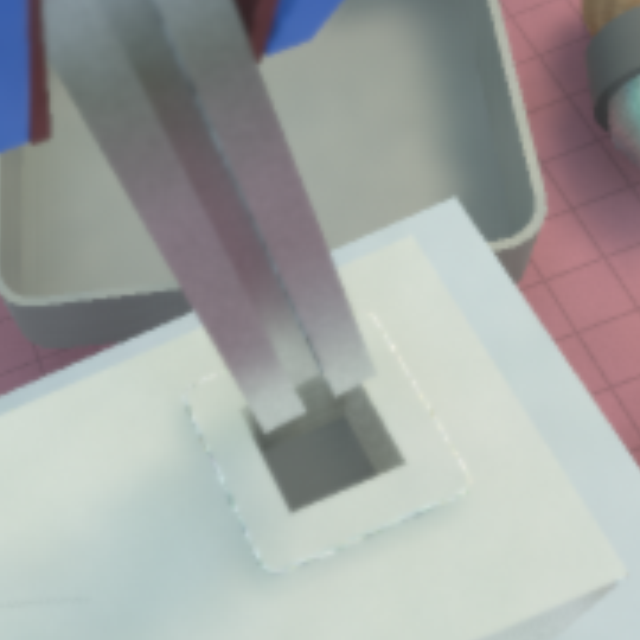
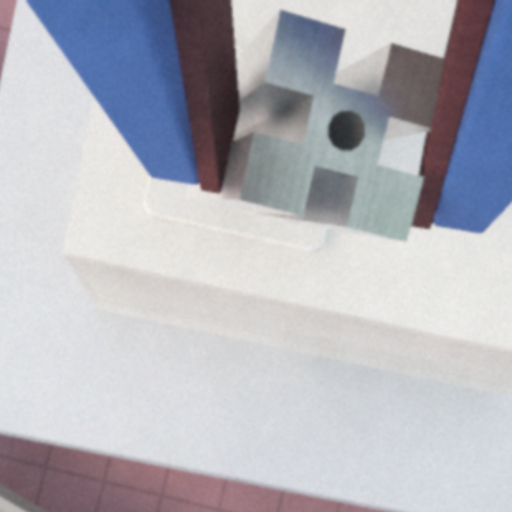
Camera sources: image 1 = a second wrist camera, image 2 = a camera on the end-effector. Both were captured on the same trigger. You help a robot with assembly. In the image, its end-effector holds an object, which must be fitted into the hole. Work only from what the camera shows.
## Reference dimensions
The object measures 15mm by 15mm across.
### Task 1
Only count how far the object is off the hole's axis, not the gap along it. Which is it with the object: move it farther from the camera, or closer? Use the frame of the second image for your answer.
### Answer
Move it farther from the camera, 6.3 mm.
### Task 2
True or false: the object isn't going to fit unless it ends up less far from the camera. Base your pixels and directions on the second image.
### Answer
False
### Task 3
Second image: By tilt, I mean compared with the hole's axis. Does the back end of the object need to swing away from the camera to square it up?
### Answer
Yes
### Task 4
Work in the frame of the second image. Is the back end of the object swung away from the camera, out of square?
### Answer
No
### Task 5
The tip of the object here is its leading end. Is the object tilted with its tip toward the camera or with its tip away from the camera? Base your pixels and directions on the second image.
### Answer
It's tilted 16° with its tip away from the camera.
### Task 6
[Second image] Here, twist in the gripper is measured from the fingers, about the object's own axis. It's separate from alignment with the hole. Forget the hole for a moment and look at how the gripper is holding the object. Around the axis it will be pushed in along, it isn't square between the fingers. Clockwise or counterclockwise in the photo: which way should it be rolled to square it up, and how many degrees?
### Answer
counterclockwise, 4 degrees
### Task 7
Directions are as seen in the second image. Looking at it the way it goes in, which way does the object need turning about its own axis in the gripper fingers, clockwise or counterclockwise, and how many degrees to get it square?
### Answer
4° counterclockwise
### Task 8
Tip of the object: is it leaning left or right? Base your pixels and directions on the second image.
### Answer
Left.
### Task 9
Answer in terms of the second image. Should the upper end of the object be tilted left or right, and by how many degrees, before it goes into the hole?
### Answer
Left, 7 degrees
